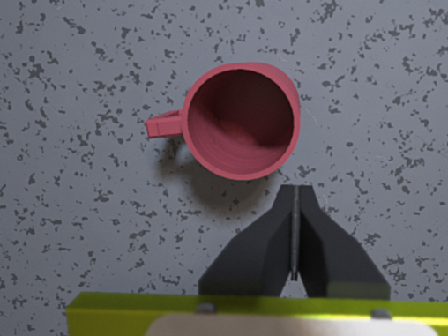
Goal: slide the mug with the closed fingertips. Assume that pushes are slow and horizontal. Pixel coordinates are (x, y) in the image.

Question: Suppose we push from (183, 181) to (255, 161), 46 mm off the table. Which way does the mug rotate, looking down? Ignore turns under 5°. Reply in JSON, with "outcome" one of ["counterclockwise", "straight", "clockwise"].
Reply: {"outcome": "counterclockwise"}

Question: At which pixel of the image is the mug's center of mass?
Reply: (242, 113)

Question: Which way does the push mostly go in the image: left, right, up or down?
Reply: right
